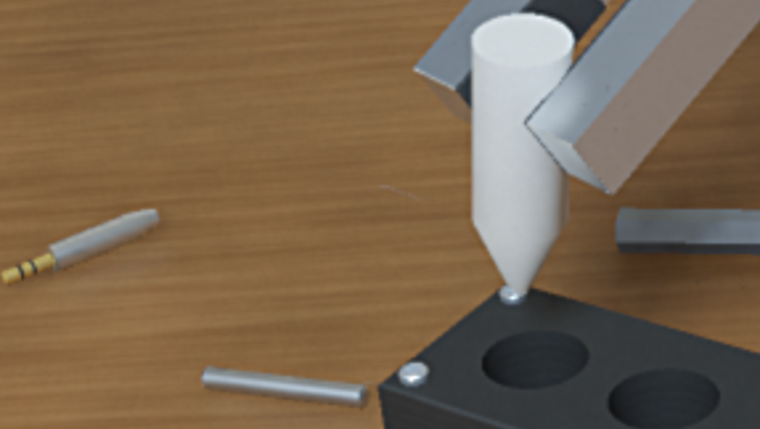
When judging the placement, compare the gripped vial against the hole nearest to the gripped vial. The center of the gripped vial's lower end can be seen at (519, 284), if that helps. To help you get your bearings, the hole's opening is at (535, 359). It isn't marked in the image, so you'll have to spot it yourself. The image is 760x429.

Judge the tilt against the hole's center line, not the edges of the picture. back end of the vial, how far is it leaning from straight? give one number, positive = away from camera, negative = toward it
-6°

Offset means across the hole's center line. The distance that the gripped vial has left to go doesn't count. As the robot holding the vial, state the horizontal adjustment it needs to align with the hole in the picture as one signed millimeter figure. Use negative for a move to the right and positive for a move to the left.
-1 mm

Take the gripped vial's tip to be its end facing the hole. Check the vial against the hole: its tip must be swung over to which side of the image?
Right

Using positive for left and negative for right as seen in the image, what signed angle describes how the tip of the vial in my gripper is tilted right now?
6°

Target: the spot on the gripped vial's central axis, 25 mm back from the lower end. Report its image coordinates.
(520, 182)

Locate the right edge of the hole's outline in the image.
(588, 353)

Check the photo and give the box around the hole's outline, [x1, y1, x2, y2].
[481, 330, 589, 389]

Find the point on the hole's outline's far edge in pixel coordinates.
(531, 331)

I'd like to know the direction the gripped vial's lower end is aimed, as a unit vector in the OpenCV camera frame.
[0.08, 0.81, 0.58]

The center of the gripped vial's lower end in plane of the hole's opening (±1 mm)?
no

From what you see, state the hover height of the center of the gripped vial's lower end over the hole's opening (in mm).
18 mm

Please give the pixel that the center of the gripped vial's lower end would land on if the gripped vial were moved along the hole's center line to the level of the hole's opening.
(529, 359)

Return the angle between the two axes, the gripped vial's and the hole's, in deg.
8°
